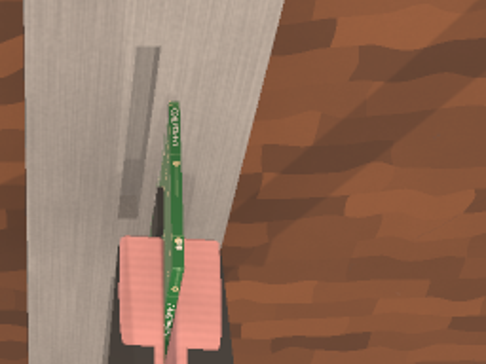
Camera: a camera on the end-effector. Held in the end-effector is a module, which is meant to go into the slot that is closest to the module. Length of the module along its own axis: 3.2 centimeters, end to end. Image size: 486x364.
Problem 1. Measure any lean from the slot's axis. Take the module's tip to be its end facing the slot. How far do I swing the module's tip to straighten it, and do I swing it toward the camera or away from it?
2°, away from the camera

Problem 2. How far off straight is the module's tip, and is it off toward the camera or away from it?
2°, toward the camera

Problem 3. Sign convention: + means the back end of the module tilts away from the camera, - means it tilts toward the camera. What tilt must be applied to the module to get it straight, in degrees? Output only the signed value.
-2

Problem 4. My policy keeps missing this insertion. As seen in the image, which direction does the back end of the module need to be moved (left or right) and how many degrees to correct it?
Right, 3 degrees

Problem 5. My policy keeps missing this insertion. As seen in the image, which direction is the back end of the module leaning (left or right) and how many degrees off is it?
Left, 3 degrees

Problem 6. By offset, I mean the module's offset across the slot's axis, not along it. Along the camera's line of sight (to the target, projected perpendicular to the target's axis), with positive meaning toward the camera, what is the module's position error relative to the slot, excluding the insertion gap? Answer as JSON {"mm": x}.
{"mm": -7}

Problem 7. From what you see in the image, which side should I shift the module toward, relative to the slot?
The left
